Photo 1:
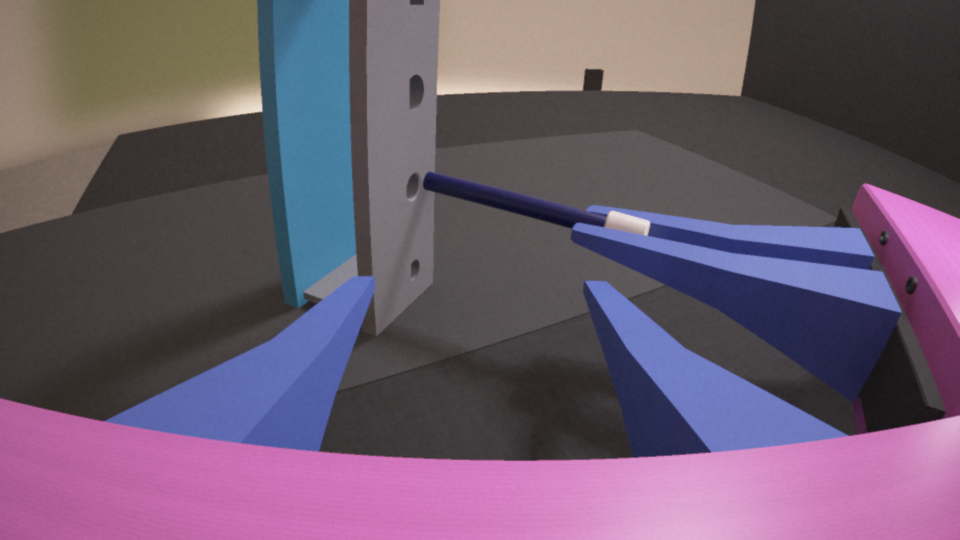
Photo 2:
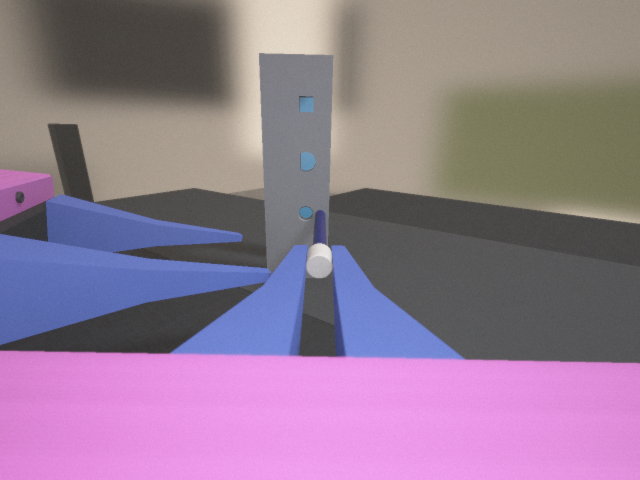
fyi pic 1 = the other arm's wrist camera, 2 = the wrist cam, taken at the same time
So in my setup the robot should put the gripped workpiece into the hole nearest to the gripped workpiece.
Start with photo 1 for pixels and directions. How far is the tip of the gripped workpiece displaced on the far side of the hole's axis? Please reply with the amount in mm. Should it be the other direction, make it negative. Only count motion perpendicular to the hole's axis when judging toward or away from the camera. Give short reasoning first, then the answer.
Photo 1: tip at x=427, y=180, hole at x=413, y=186
Photo 2: tip at x=320, y=215, hole at x=305, y=213
Let g be the gap along the axis, d the offset away from photo 1's camera, and s the offset downward in photo 1
s ≈ -3.0 mm
In photo 1 it looks 4.4 mm out along the axis: 0.88 g + 0.47 d = 4.4
In photo 2 it looks 9.3 mm across the axis (right is positive): 0.95 d - 0.3 s = 9.3
Solving: g = 0.3 mm, d = 8.8 mm
=> 8.8
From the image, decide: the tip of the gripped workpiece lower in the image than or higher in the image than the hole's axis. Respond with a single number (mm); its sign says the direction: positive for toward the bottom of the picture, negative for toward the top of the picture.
-3.0
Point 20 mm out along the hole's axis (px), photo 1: x=467, y=198
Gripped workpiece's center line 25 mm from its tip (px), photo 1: x=492, y=197
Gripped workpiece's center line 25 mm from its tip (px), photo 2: x=319, y=227
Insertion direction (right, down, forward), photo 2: [-0.02, -0.32, 0.95]
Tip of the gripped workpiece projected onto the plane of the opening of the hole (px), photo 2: x=320, y=214
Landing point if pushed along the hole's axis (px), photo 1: x=427, y=180
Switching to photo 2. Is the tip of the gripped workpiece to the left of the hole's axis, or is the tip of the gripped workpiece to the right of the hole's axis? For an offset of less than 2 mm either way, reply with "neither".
Right
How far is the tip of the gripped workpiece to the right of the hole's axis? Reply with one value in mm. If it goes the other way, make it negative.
9.3
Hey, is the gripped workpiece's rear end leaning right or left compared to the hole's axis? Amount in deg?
1° left
